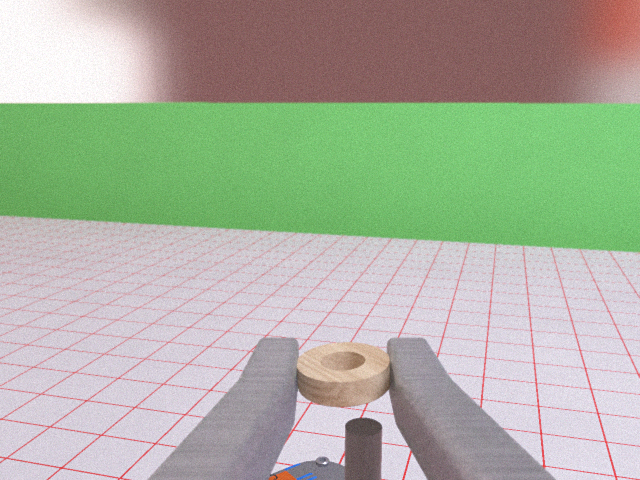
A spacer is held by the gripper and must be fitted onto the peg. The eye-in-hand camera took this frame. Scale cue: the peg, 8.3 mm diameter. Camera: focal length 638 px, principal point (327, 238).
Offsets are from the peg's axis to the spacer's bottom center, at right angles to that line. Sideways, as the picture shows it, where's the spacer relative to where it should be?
Too far left

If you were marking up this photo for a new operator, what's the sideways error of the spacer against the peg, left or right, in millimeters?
Left, 4.4 mm

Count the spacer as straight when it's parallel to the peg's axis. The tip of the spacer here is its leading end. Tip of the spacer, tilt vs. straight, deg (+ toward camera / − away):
-2°

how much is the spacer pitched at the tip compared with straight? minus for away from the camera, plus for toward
-2°

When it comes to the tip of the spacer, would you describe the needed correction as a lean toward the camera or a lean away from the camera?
Toward

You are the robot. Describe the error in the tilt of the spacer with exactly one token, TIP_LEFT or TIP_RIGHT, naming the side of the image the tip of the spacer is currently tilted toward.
TIP_RIGHT

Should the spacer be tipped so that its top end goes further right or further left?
right

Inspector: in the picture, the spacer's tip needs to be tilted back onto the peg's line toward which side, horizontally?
Left
